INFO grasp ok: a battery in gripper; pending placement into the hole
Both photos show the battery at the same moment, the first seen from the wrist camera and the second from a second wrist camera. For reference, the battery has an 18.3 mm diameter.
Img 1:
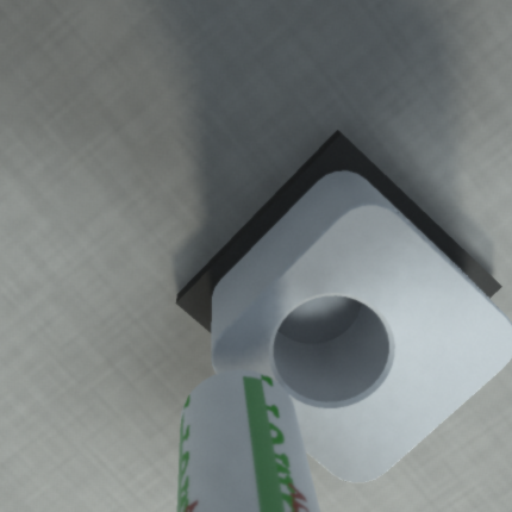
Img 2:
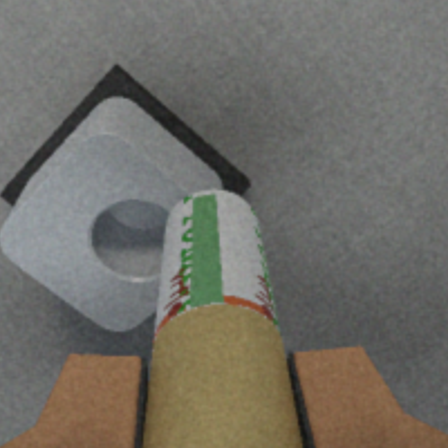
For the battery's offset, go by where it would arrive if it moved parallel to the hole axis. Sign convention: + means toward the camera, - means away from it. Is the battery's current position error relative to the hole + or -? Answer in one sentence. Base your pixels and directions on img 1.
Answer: The error is -.
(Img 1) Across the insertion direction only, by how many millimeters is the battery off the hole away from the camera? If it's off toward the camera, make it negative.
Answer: +4.5 mm
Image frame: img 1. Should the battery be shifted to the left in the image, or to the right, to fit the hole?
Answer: It should be shifted to the right.
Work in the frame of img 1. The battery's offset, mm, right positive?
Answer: -17.0 mm
